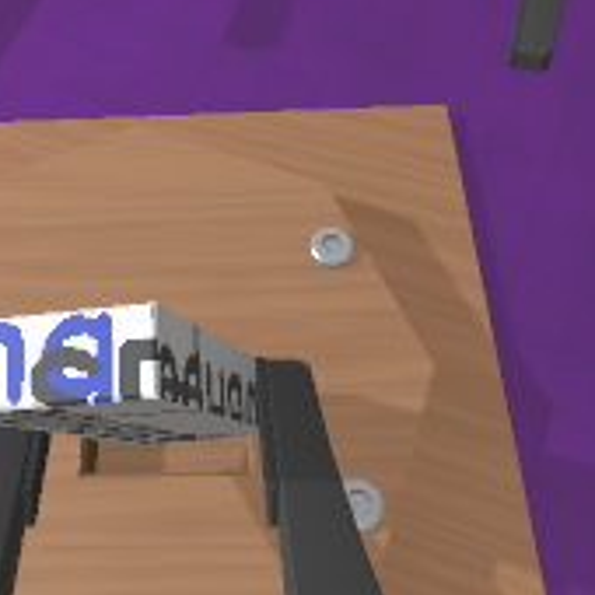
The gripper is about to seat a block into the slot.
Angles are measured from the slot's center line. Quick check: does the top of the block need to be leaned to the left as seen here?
No.

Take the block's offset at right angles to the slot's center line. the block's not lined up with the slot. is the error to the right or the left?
to the right

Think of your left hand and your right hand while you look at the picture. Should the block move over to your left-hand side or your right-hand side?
It should move over to the left-hand side.

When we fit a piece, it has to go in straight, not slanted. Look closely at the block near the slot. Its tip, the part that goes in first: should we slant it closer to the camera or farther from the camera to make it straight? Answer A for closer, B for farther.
A
